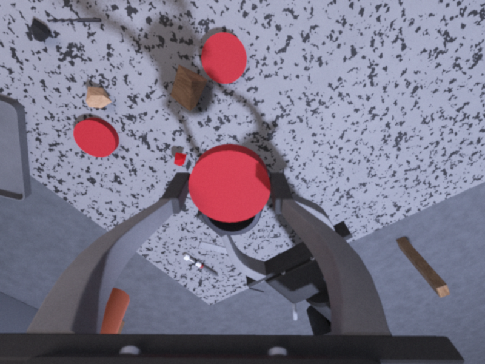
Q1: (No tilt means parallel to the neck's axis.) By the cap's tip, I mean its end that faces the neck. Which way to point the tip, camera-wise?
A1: Away from the camera.

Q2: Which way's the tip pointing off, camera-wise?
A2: Toward the camera.

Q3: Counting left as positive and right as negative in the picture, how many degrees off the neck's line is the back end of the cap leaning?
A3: -3°

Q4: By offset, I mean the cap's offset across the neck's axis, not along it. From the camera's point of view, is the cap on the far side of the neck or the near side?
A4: The near side

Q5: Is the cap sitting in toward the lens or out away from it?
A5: in
